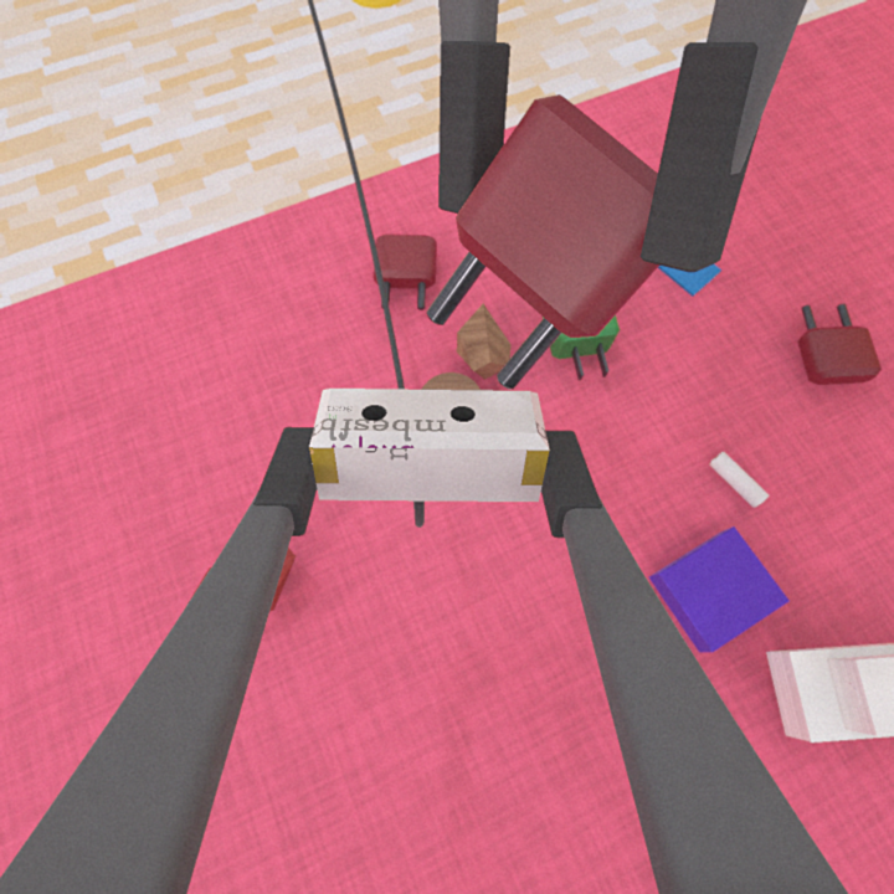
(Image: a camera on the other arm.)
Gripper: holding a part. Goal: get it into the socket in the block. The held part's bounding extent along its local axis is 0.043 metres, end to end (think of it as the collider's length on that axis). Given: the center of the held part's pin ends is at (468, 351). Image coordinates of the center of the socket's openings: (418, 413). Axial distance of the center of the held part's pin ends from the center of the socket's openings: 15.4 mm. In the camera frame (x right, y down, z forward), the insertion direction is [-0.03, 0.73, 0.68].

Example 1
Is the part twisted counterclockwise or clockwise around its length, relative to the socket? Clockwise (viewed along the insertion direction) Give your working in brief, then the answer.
Across its leading end, its midline runs from (426, 313) to (511, 390)
Matched to the socket, that would run from (419, 320) to (513, 379)
So it's rolled about 32° clockwise
Final answer: clockwise
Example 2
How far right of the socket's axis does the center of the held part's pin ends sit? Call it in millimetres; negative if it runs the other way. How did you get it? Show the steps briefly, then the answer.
Leading end at (468, 351), socket at (418, 413)
Gap along the axis ≈ 15.4 mm
Pushed straight in, it lands at (464, 411)
Its miss has a component of 46.2 px right
Scale that way ≈ 4.64 px/mm
Offset = 46.2 / 4.64 = 10.0 mm
Final answer: 10.0
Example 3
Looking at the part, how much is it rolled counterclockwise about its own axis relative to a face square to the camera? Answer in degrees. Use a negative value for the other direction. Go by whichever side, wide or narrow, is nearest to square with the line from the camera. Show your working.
Across its leading end, its midline runs from (426, 313) to (511, 390)
Square to the camera, that would run from (422, 314) to (514, 387)
So it's rolled about 12° clockwise
Final answer: -12
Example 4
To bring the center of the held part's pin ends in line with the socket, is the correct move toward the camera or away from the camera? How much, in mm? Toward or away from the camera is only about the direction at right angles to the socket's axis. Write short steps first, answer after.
Leading end at (468, 351), socket at (418, 413)
Gap along the axis ≈ 15.4 mm
Pushed straight in, it lands at (464, 411)
Its miss has a component of 3.6 px away from the camera
Scale that way ≈ 2.97 px/mm
Offset = 3.6 / 2.97 = 1.2 mm
Final answer: toward, 1.2 mm
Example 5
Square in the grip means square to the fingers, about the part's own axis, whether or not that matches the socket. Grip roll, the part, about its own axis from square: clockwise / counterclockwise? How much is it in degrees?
counterclockwise, 23°
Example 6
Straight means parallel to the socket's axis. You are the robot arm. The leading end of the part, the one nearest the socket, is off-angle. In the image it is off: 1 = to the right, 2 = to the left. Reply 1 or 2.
2
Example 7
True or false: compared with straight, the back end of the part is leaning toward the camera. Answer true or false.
false
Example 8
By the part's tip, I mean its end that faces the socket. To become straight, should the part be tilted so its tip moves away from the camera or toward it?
It should be tilted so its tip moves away from the camera.
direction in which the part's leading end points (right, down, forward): [-0.57, 0.69, 0.45]
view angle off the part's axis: 72°
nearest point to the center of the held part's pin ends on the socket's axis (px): (418, 353)
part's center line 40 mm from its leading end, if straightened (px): (483, 127)
